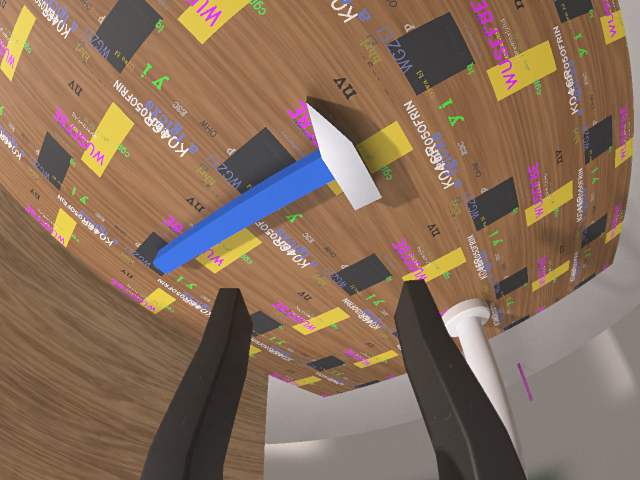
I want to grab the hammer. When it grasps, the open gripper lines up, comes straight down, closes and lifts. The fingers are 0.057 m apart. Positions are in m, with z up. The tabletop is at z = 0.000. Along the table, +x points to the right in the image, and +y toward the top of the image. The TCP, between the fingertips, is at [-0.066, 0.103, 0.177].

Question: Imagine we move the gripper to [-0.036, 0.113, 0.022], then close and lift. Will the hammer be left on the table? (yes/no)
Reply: yes

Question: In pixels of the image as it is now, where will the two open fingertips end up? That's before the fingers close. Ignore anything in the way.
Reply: [317, 134] and [387, 133]
